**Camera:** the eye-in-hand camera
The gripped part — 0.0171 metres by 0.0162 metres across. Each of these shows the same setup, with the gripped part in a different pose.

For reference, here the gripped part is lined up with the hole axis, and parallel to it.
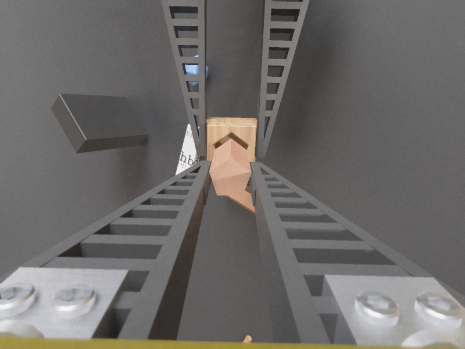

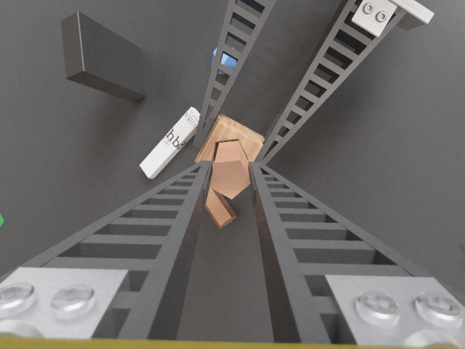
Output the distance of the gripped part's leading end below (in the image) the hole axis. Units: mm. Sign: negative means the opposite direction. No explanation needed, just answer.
-2

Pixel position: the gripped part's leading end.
[230, 154]

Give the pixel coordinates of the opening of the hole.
[228, 156]

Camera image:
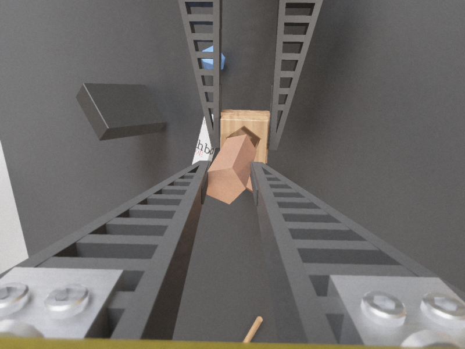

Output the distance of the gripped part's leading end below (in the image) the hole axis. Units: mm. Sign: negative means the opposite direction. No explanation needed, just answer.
-2

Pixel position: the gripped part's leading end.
[240, 148]

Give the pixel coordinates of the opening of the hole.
[243, 144]
